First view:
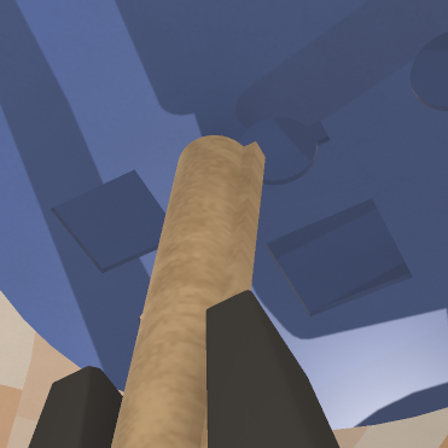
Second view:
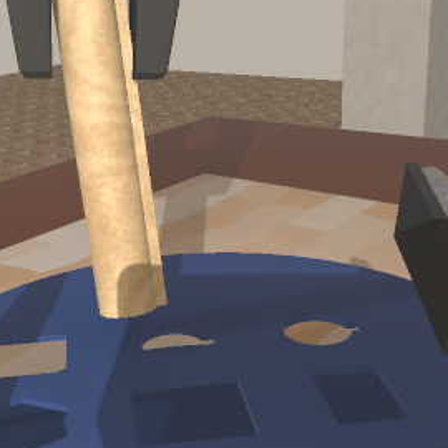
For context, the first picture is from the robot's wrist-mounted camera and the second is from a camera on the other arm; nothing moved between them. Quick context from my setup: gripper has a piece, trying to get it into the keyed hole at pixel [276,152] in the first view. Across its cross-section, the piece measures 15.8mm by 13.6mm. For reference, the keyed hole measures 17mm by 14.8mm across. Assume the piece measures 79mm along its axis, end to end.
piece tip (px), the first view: (215, 169)
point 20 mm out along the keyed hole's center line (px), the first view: (285, 220)
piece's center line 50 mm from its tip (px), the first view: (182, 353)
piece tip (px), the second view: (128, 308)
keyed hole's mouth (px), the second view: (173, 342)
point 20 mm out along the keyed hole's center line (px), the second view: (169, 261)
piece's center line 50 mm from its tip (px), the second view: (97, 94)
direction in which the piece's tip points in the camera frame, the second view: [0.13, 0.97, 0.20]
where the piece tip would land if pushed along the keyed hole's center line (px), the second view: (130, 334)
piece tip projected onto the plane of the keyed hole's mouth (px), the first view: (214, 148)
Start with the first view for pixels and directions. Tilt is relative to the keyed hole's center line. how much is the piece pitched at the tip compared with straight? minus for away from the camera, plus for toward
-5.3°
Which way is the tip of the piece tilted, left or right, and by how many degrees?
Right, 6.7 degrees
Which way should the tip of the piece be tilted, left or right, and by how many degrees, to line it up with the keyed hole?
Left, 6.7 degrees
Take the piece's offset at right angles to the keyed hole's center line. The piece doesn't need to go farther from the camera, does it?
Yes, it does.
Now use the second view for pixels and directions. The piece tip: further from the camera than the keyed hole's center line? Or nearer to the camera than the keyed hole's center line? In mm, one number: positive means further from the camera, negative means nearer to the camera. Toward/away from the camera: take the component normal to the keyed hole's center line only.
5.7
